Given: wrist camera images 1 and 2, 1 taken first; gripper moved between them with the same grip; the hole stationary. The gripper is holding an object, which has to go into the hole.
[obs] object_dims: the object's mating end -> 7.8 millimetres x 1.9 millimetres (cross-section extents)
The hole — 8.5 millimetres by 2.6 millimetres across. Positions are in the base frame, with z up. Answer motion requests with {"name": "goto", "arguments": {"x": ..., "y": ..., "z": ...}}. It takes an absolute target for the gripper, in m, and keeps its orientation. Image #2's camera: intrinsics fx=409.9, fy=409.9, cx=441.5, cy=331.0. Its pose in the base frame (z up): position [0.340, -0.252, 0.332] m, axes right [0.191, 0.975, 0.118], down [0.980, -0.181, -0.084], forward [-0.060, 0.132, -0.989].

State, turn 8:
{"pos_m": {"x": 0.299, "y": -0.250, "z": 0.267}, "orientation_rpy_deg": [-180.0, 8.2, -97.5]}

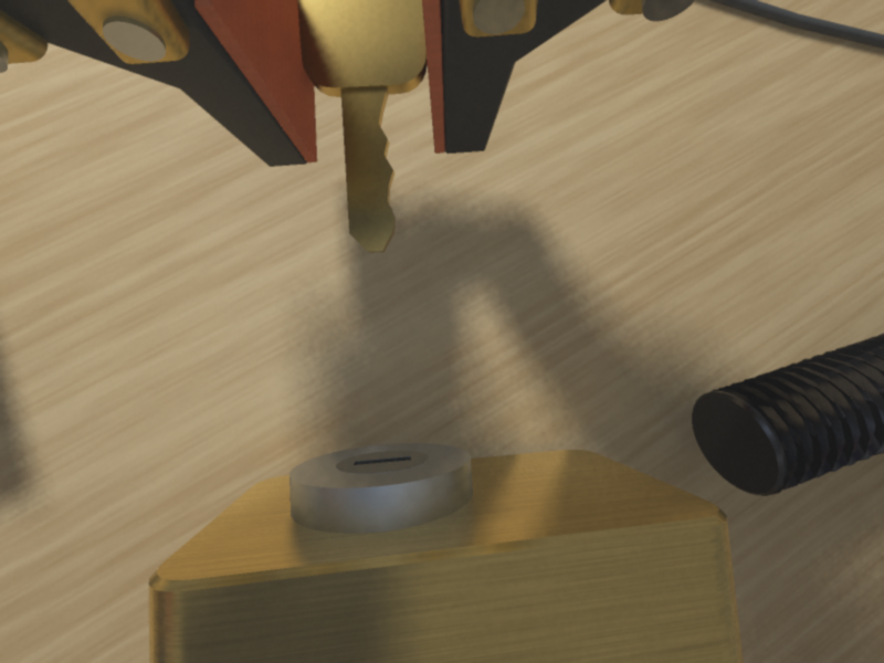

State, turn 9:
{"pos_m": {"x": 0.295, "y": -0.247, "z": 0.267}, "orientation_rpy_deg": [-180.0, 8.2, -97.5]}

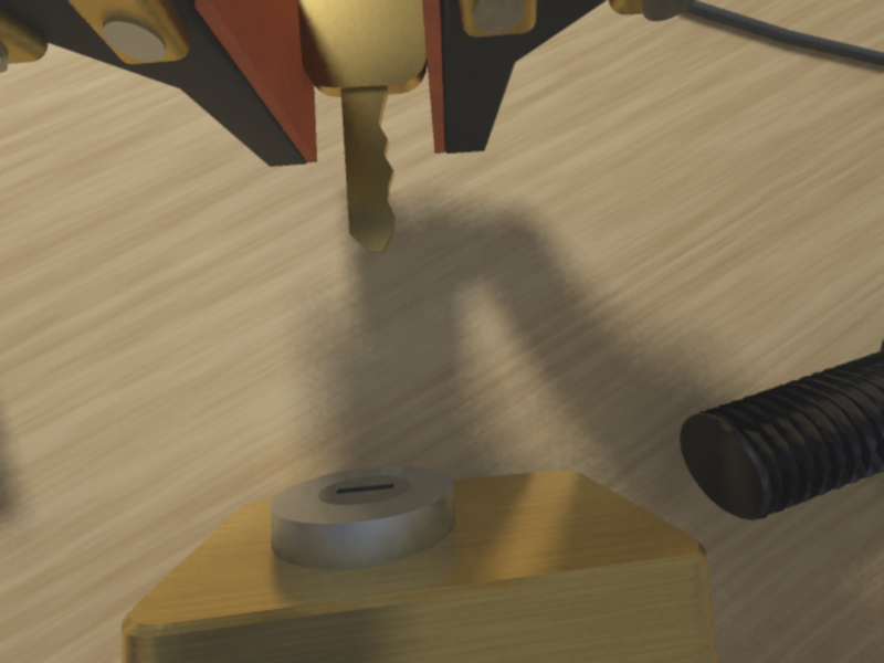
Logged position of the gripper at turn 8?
{"x": 0.299, "y": -0.250, "z": 0.267}
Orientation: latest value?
[-180.0, 8.2, -97.5]
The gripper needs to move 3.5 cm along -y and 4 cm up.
{"name": "goto", "arguments": {"x": 0.295, "y": -0.282, "z": 0.307}}
